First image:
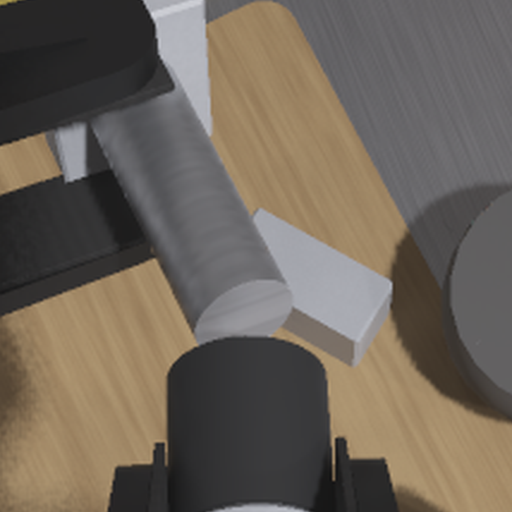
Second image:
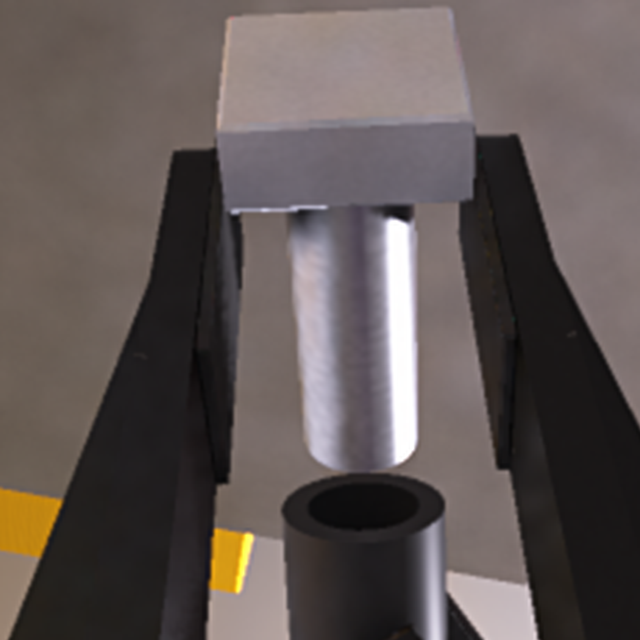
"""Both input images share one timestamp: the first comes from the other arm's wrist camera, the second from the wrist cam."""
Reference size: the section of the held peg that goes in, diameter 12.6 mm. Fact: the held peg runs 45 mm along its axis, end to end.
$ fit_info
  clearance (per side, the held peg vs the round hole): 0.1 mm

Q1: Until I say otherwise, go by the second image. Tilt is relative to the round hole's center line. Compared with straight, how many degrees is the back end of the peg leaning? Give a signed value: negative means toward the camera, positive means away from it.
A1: -21°
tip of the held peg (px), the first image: (244, 318)
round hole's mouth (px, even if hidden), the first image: (246, 383)
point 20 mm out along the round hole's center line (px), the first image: (240, 240)
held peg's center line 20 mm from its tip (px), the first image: (180, 192)
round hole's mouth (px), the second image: (363, 505)
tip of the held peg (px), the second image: (361, 433)
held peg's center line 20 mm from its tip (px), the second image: (353, 288)
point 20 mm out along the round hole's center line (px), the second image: (357, 337)
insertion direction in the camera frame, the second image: [0.03, 0.95, 0.32]
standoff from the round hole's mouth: 8.8 mm
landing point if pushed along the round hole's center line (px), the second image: (363, 505)
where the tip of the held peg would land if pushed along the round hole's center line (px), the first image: (247, 383)
